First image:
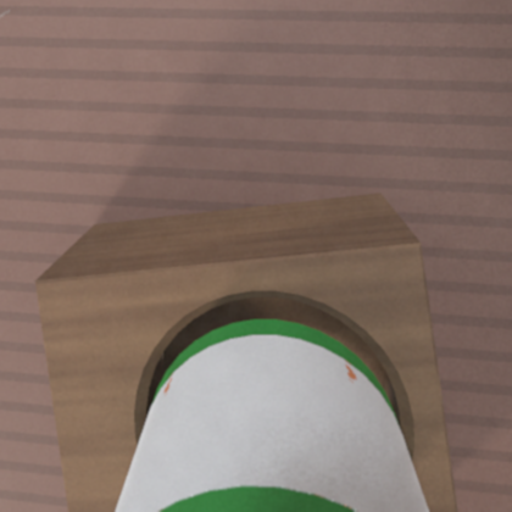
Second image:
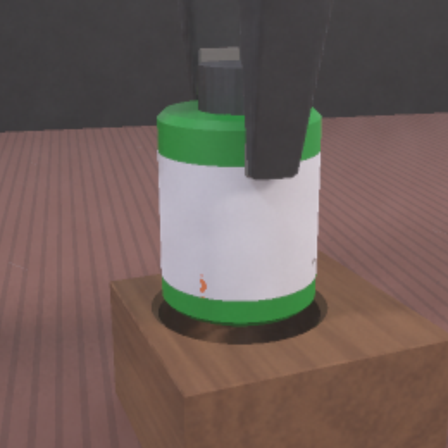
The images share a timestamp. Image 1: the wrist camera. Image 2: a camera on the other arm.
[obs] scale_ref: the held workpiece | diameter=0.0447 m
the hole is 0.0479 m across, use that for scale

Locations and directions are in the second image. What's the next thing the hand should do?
It's lined up and straight, so guide it straight in.
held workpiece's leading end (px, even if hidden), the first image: x=271, y=435
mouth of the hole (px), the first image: x=270, y=428
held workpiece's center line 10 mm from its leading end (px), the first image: x=271, y=473
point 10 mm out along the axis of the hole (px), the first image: x=270, y=464
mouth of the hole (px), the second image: x=239, y=303
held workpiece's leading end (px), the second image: x=238, y=295
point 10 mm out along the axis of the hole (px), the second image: x=239, y=271
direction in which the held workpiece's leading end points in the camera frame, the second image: [0.01, 0.95, 0.30]
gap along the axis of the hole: 0.2 cm
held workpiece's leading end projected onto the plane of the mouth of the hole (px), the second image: x=238, y=302
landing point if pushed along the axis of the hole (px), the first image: x=271, y=427
